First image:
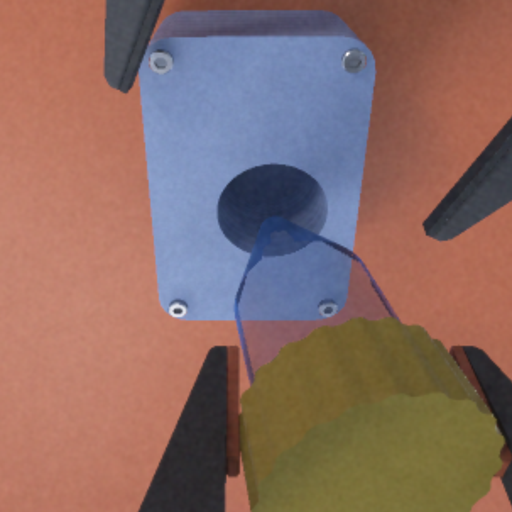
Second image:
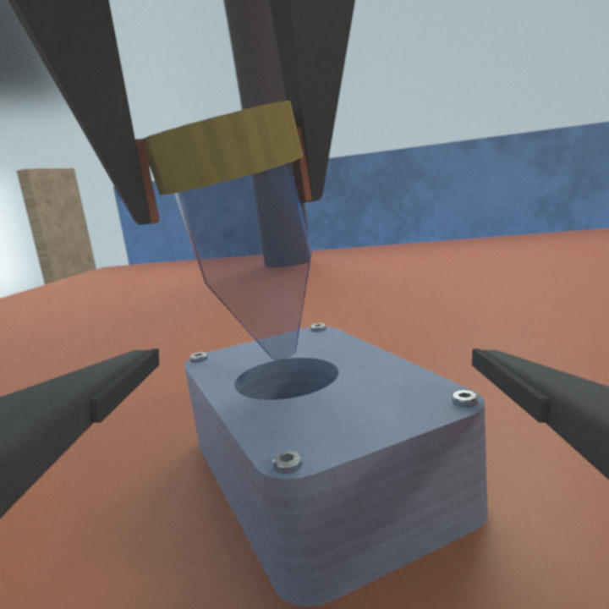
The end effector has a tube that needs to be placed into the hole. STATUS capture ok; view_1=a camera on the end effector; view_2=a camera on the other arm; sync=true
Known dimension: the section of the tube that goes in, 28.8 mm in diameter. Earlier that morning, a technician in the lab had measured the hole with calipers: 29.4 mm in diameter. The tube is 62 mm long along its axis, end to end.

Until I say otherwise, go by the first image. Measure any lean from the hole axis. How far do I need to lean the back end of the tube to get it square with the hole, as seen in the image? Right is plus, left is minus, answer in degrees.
-9°

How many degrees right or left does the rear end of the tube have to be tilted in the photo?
9° left.

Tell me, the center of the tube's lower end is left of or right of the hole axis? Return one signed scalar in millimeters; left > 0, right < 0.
0.1

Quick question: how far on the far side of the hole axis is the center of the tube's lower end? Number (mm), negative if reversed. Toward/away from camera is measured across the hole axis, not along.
0.1
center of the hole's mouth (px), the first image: x=272, y=212
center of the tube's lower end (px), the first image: x=273, y=228
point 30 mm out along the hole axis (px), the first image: x=282, y=295
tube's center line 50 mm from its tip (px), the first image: x=347, y=406
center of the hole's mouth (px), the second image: x=286, y=376
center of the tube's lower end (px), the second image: x=283, y=353
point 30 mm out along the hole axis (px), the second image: x=272, y=271
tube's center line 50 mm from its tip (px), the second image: x=231, y=173
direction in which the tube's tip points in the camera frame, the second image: [0.24, 0.91, 0.33]
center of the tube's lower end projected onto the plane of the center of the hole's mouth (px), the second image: x=286, y=376
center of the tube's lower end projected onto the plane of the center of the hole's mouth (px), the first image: x=271, y=212

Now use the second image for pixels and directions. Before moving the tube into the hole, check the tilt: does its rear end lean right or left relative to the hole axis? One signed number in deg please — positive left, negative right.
8

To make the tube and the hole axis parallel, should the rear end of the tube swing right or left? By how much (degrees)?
right, 8°
